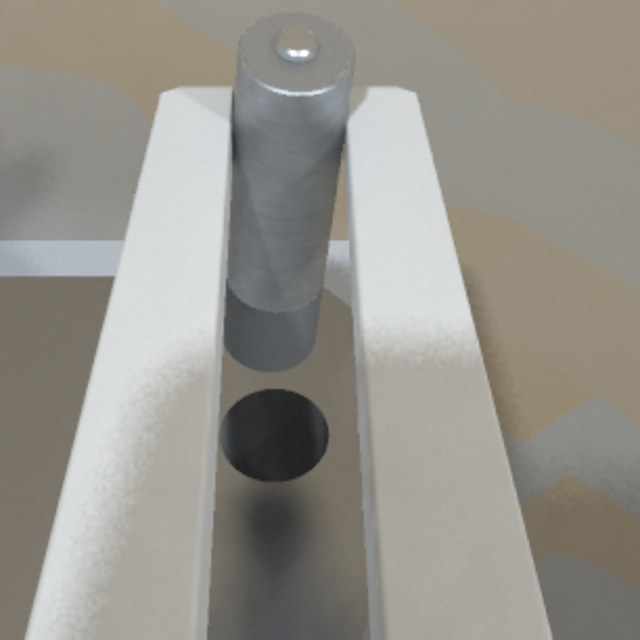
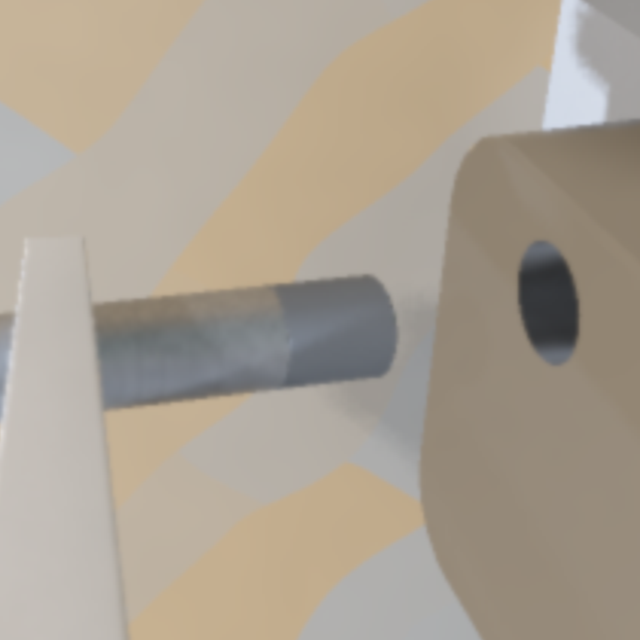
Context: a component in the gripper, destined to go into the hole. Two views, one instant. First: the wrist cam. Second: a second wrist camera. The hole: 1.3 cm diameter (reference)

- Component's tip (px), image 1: (268, 333)
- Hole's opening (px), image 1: (274, 434)
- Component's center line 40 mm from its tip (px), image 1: (293, 81)
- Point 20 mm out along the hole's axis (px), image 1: (273, 328)
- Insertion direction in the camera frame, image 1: [0.00, 0.75, 0.67]
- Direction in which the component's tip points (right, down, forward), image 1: [-0.07, 0.70, 0.71]
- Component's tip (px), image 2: (375, 325)
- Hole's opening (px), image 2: (547, 303)
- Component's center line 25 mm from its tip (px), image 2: (139, 352)
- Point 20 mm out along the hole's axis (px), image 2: (360, 328)
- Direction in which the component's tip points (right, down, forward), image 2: [0.97, -0.10, 0.21]
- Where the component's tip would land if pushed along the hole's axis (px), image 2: (542, 303)
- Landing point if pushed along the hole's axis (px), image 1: (270, 428)

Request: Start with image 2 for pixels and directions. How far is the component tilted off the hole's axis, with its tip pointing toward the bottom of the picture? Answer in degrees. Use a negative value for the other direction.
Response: 1

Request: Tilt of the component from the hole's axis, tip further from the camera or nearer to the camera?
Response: Further

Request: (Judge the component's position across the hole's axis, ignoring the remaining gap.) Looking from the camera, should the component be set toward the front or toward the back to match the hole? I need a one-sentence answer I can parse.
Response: It should be set toward the front.

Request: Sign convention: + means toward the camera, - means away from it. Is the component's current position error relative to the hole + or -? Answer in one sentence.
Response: The error is -.

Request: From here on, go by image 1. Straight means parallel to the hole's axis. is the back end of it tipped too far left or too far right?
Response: right

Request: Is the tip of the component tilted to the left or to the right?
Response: The tip is tilted to the left.
